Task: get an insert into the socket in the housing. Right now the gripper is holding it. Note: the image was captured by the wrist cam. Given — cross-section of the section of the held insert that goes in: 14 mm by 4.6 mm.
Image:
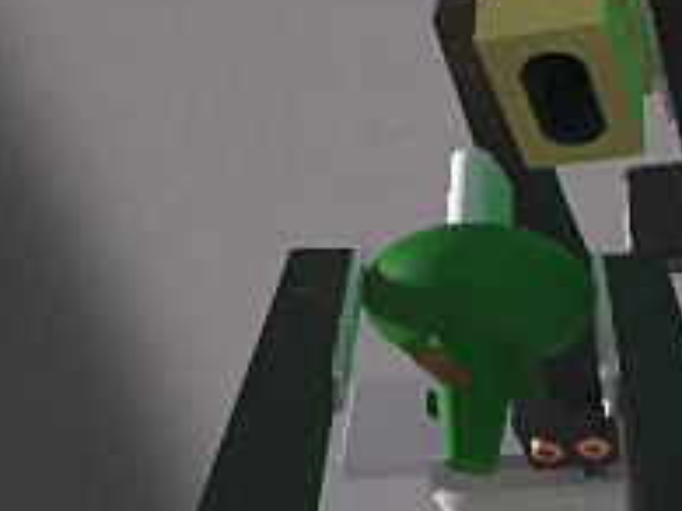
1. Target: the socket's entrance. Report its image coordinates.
(563, 101)
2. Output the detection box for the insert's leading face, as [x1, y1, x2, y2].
[454, 148, 511, 191]
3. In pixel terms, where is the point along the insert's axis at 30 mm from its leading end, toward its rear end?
(472, 420)
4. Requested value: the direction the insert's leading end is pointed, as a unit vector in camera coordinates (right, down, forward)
[0.03, -0.93, 0.36]
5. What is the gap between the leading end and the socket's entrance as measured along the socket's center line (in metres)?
0.007 m
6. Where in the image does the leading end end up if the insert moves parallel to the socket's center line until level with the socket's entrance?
(486, 128)
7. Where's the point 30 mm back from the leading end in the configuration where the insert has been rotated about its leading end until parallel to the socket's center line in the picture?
(469, 397)
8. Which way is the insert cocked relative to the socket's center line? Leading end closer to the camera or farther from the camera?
Closer
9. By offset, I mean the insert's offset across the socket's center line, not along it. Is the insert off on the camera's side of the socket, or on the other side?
the other side
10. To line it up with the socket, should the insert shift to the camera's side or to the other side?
the camera's side
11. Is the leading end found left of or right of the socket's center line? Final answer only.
Left
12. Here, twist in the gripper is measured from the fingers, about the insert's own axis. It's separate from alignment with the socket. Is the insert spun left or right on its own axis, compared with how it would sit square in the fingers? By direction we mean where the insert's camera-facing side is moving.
Left
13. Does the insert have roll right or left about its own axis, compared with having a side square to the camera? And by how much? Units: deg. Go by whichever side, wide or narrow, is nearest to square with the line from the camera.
Left, 17°
